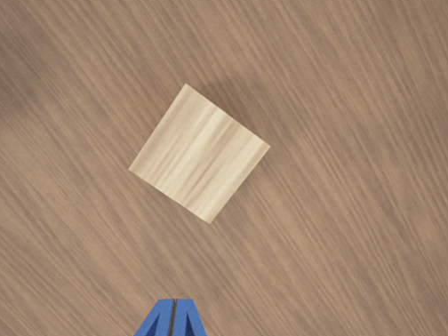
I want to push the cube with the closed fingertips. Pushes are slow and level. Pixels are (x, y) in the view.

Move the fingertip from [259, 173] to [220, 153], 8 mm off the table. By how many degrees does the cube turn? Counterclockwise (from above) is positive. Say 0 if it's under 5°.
0
